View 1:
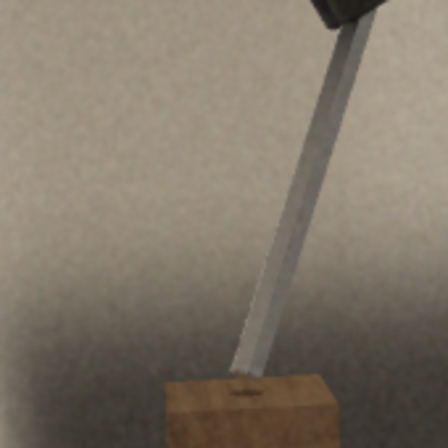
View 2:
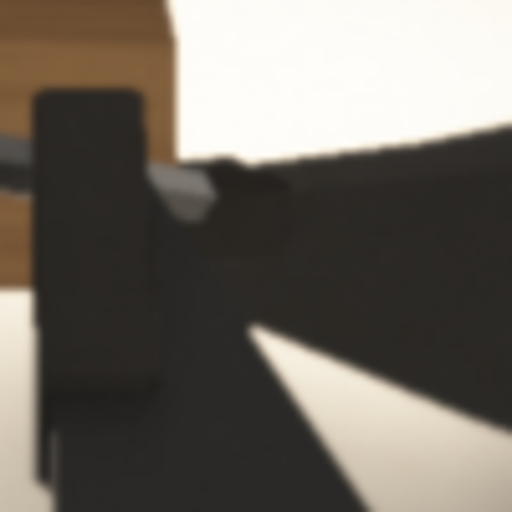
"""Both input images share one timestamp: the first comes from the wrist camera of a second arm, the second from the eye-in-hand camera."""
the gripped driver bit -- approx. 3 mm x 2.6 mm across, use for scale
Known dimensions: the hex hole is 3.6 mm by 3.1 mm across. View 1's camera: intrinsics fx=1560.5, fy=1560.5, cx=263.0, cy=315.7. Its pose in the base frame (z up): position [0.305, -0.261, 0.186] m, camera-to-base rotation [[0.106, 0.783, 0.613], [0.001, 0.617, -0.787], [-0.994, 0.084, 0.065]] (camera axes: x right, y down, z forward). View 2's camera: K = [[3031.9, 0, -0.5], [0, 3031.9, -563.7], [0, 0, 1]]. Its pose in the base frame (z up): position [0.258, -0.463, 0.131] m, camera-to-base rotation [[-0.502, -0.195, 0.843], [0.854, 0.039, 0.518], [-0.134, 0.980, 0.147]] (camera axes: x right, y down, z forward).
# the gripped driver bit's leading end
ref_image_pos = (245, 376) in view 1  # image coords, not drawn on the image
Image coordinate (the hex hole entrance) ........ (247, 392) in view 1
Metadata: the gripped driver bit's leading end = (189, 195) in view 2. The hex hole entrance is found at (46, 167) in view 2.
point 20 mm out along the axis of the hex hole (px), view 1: (237, 170)
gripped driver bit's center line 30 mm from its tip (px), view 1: (345, 61)
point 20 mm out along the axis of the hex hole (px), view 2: (53, 299)
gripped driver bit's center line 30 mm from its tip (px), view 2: (31, 169)
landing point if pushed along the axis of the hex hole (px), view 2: (186, 178)
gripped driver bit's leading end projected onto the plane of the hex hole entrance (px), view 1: (246, 409)

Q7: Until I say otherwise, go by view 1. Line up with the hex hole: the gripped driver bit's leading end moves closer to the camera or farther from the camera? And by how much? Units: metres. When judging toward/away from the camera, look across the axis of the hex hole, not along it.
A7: farther, 0.0082 m

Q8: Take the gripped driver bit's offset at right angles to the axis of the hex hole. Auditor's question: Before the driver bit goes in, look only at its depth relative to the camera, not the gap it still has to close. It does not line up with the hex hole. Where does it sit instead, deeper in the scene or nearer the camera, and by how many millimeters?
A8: Nearer the camera, 8.2 mm

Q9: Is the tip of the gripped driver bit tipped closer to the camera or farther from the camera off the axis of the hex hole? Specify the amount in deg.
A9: closer, 21 degrees

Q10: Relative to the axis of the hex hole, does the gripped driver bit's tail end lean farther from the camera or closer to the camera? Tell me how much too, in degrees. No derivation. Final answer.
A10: farther, 21 degrees

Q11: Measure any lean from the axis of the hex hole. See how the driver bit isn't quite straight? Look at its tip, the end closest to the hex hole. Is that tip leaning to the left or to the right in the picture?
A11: Left

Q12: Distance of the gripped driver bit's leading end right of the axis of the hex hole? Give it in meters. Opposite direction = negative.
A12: -0.0001

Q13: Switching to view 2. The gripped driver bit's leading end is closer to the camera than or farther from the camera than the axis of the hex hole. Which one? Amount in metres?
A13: farther, 0.0016 m

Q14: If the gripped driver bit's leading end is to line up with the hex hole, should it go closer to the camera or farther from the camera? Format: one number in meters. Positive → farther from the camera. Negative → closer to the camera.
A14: -0.0016
